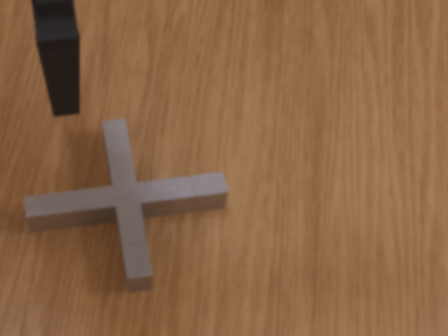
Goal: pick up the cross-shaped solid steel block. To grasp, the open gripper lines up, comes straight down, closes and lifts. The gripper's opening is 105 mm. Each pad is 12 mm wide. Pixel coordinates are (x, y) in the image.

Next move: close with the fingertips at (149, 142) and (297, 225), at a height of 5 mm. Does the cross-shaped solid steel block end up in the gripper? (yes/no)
no
